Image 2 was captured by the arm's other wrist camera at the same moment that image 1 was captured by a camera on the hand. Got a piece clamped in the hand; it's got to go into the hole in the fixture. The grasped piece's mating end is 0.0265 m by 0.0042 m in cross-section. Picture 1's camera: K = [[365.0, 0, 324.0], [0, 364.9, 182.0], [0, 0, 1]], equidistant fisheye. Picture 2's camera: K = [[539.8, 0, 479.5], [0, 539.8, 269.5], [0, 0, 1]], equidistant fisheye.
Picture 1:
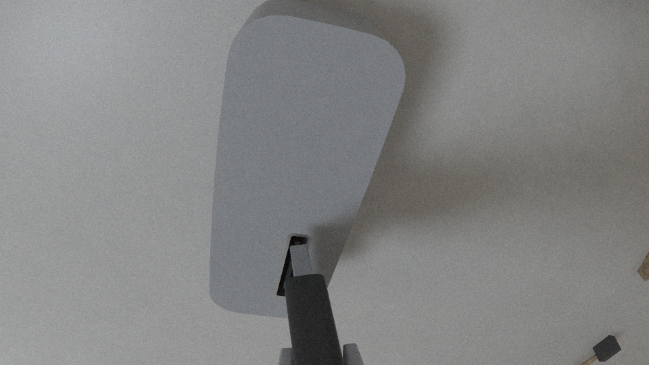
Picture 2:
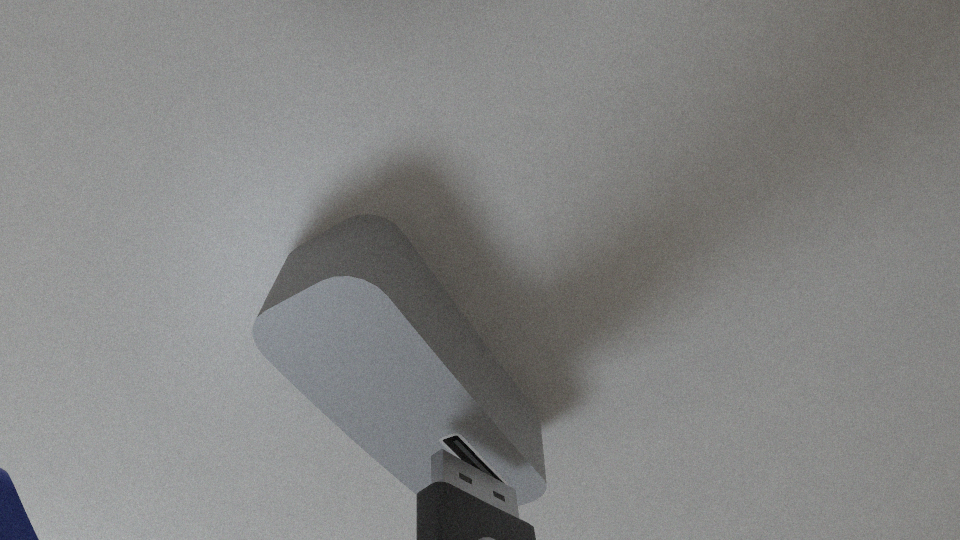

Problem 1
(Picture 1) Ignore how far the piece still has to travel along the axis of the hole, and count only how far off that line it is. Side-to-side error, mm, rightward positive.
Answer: 2.9 mm
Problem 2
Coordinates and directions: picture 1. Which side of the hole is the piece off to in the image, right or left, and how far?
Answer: Right, 2.9 mm
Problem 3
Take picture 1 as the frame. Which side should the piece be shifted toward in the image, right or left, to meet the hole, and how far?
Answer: Left, 2.9 mm
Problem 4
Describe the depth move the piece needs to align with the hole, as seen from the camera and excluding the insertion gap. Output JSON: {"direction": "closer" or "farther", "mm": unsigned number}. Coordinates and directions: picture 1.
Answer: {"direction": "farther", "mm": 3.6}
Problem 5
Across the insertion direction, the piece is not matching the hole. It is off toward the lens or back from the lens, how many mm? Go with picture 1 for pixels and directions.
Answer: Toward the lens, 3.6 mm.
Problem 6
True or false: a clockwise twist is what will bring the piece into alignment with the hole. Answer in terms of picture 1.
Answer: True
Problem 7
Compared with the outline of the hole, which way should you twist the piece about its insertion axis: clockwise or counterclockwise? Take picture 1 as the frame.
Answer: Twist it clockwise.
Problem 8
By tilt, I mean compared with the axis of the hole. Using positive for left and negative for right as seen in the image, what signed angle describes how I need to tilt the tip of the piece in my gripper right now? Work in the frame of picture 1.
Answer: -5°
